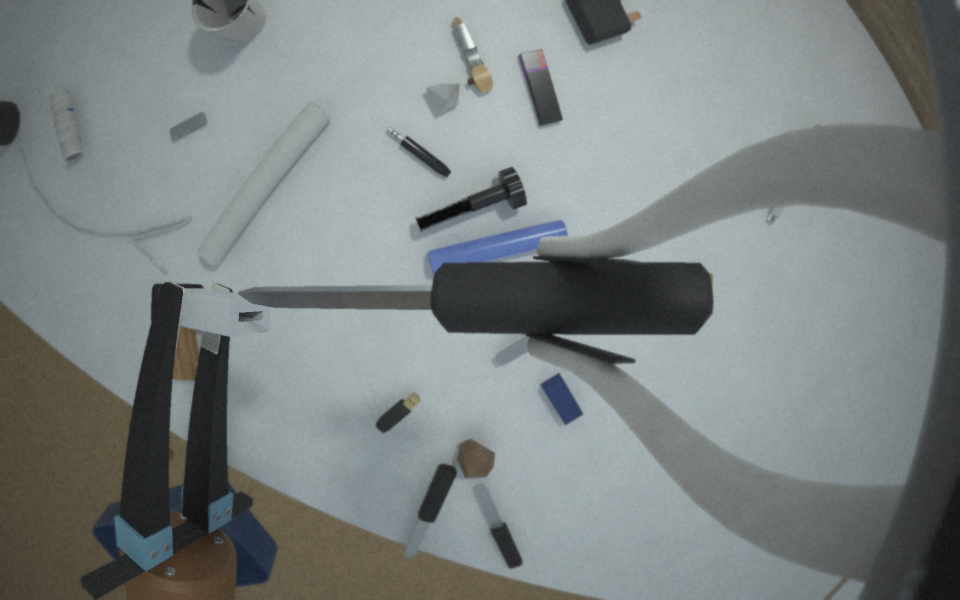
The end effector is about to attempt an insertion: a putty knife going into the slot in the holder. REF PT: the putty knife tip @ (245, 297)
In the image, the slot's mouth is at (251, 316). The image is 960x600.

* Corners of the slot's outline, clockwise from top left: (239, 312), (263, 310), (262, 319), (238, 322)
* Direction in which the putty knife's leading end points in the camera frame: [-0.98, 0.00, 0.19]
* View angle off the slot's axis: 51°
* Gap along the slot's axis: 12 mm
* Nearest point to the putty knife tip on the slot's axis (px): (277, 320)
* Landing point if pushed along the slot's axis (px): (217, 293)
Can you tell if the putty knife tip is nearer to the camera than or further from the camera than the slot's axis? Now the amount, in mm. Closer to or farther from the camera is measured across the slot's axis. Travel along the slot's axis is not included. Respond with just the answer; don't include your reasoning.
Nearer, 19 mm
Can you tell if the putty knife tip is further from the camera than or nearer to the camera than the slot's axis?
Nearer
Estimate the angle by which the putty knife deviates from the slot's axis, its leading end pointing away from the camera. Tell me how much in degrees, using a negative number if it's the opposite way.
1
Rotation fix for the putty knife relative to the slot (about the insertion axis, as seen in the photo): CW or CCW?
CCW
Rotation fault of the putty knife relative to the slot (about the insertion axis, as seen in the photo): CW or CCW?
CW
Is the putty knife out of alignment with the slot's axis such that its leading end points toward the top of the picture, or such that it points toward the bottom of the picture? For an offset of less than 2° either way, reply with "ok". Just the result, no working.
Down
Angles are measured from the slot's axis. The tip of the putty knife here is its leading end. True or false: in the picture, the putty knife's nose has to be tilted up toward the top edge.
True
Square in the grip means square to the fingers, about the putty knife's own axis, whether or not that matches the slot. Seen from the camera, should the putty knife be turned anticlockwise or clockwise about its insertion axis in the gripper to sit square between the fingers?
Anticlockwise
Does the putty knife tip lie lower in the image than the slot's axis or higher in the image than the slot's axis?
Higher
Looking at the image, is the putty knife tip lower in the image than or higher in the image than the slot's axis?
Higher
